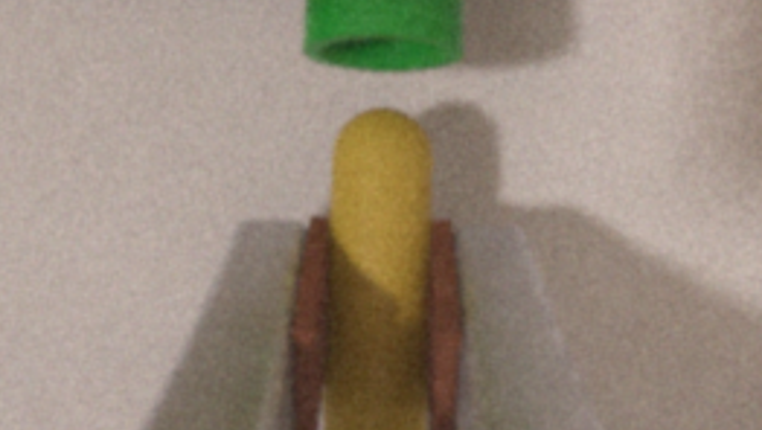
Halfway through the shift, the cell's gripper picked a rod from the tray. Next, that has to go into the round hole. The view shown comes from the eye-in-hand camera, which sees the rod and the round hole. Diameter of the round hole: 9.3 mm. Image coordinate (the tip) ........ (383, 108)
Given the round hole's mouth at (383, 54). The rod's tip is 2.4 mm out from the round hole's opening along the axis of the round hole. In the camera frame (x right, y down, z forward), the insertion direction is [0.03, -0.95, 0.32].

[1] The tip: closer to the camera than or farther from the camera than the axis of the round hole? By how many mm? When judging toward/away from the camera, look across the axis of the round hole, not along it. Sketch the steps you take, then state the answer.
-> Tip at (383, 108), round hole at (383, 54)
Gap along the axis ≈ 2.4 mm
Pushed straight in, it lands at (384, 82)
Its miss has a component of 27.9 px farther from the camera
Scale that way ≈ 2.57 px/mm
Offset = 27.9 / 2.57 = 10.9 mm
Final answer: farther, 10.9 mm
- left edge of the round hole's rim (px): (327, 53)
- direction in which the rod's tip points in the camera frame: [0.03, -0.95, 0.32]
